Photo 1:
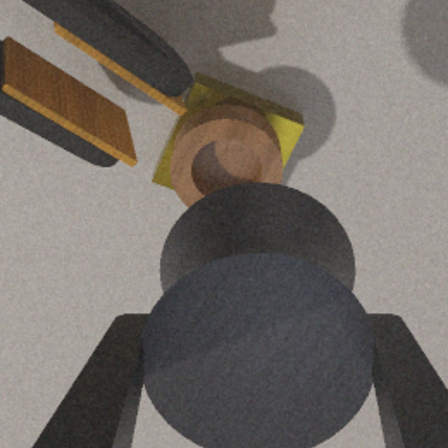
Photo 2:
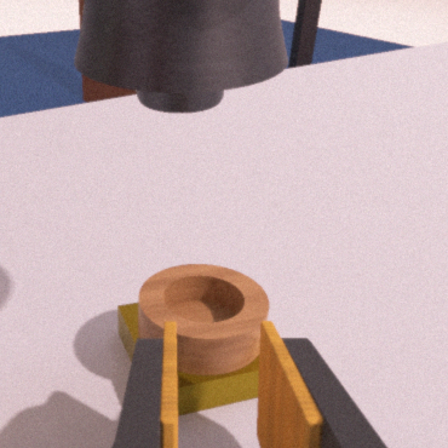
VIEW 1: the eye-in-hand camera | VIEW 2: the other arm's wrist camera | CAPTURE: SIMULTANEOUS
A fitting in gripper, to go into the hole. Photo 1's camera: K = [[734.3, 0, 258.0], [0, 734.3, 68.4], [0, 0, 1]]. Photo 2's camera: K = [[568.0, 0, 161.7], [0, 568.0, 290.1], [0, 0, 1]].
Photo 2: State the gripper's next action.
Swing the fitting's rear end 4 degrees farther from the camera, pivoting on its tip. Move the fitting 7.0 mm right and 2.2 mm closer to the camera. Then push it straight in.

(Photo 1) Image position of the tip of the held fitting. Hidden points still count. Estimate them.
(257,253)

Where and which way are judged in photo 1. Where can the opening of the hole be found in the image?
(226,171)

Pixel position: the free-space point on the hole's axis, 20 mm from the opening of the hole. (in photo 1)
(225,213)

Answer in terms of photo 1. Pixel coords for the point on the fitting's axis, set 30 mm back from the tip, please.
(258,353)

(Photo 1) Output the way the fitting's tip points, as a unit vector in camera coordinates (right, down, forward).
[0.00, -0.26, 0.97]

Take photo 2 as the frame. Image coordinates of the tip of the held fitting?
(180,98)

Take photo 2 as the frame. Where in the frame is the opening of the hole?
(203,297)

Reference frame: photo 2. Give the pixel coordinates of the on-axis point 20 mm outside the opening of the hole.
(211,212)

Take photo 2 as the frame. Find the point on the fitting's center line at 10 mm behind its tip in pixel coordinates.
(180,37)

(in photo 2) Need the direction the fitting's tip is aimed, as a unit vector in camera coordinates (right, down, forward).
[0.01, 0.79, 0.61]

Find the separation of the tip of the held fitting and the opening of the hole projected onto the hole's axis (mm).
40.5 mm

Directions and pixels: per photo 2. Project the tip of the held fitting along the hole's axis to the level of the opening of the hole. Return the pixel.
(171,289)

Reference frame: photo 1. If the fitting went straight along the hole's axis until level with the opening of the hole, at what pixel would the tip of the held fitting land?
(253,159)
